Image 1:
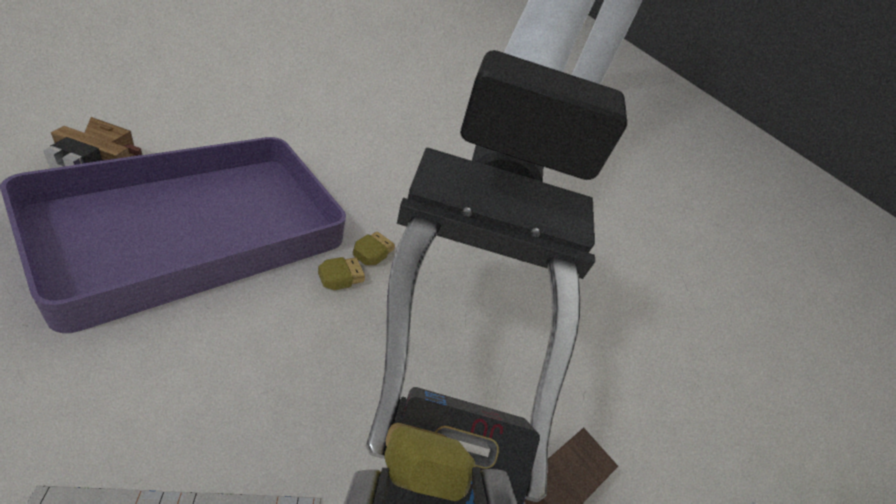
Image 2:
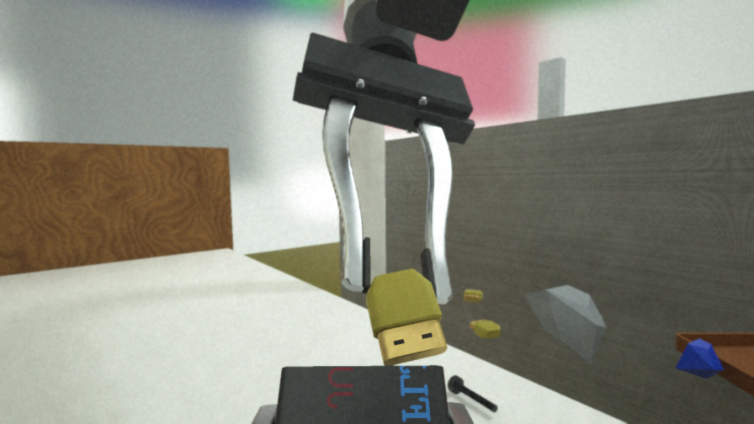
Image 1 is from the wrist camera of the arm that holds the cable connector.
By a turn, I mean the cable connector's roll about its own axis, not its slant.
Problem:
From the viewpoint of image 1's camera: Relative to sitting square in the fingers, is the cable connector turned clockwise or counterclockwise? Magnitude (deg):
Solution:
clockwise, 18°

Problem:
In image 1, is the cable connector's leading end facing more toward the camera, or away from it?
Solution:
away

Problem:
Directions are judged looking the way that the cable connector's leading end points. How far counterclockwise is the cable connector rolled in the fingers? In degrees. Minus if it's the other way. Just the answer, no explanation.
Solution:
-18
